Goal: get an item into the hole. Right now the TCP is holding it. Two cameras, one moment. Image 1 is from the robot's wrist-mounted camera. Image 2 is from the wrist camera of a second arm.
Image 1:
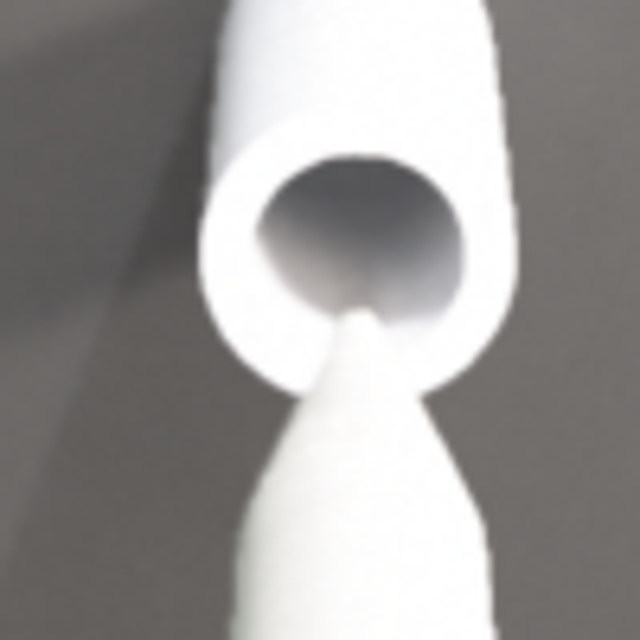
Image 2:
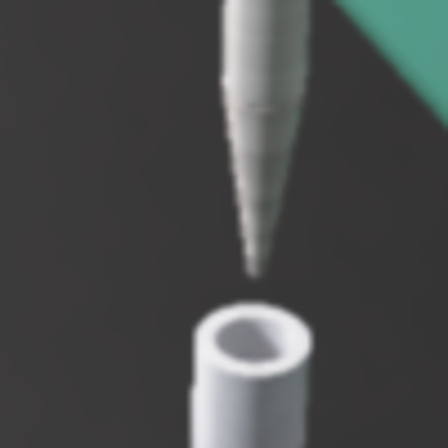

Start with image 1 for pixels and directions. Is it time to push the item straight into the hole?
Yes. It's lined up and straight, so push it straight in.
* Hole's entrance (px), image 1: [358, 256]
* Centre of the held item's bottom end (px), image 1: [356, 332]
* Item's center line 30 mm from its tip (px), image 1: [360, 593]
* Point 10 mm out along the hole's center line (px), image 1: [359, 327]
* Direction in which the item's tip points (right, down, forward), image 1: [0.00, -0.24, 0.97]
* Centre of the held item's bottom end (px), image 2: [257, 272]
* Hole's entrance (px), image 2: [253, 339]
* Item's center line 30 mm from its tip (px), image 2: [266, 56]
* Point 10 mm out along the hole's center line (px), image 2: [255, 273]
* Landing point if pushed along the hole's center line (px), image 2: [254, 340]
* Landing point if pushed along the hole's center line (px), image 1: [354, 257]
